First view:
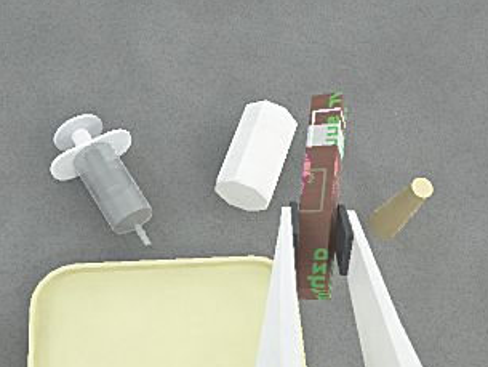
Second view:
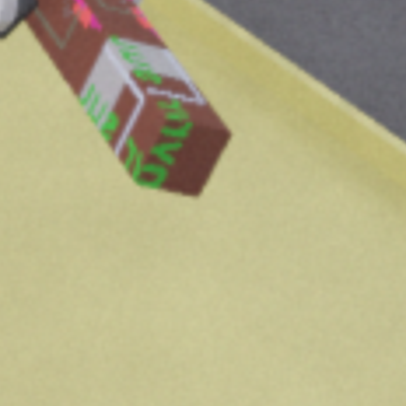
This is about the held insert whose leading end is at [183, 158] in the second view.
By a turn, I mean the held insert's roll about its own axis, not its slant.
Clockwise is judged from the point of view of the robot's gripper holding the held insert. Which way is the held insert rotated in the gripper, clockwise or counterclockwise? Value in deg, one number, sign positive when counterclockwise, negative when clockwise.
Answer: 19
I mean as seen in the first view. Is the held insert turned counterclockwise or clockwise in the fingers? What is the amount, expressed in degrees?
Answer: counterclockwise, 19°
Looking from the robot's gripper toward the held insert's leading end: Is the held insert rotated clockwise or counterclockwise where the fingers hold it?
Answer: counterclockwise
